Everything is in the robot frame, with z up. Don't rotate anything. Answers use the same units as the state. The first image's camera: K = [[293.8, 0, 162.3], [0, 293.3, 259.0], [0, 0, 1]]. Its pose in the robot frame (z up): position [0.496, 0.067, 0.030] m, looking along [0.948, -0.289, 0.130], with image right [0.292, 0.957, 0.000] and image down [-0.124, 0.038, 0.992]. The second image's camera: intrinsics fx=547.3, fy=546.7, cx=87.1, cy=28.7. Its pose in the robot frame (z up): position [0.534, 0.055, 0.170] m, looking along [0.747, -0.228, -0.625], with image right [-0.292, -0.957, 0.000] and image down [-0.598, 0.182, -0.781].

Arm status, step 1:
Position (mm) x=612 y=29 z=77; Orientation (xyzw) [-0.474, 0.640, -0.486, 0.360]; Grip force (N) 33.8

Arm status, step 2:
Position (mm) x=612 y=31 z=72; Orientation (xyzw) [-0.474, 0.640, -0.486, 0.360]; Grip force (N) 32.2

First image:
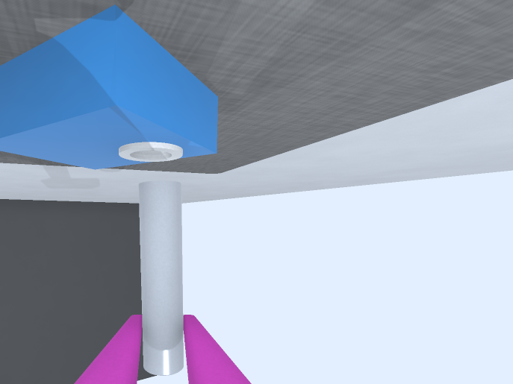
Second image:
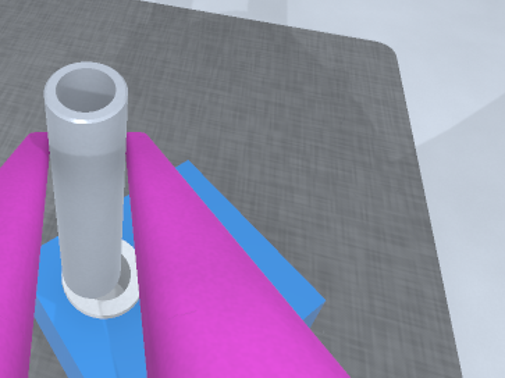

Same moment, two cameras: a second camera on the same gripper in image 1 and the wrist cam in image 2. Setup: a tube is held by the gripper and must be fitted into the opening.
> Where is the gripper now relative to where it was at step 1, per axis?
x=0 y=2 z=-5
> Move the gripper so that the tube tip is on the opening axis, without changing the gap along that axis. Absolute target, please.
x=616 y=26 z=72
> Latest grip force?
32.2 N
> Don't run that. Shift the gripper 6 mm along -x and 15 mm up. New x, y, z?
x=606 y=31 z=87
